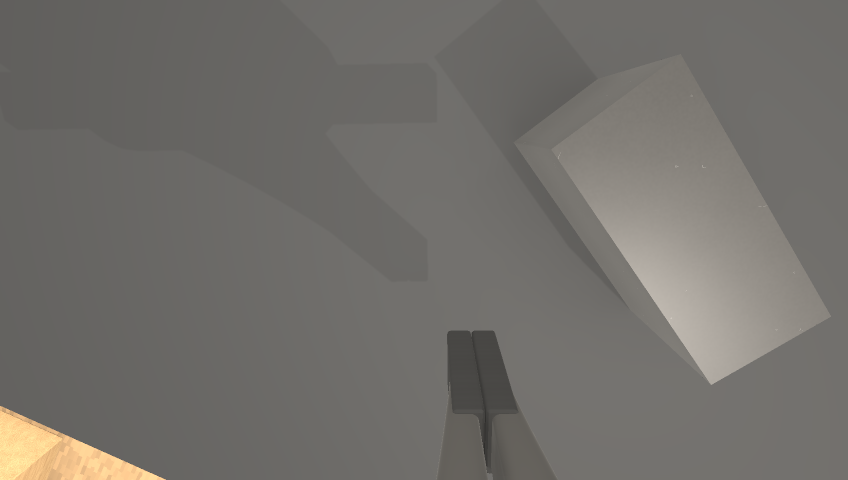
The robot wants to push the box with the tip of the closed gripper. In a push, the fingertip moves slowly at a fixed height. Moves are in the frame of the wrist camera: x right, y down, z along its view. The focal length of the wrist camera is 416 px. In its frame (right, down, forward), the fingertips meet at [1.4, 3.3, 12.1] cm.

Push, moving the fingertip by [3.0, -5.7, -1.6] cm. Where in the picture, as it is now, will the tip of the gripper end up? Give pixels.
[597, 145]

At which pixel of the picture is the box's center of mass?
[648, 216]

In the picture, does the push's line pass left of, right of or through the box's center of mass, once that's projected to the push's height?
Left of it

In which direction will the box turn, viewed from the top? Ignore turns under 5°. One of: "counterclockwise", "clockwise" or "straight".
clockwise

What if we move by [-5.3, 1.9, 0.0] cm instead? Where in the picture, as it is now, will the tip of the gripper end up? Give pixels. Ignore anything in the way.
[288, 420]
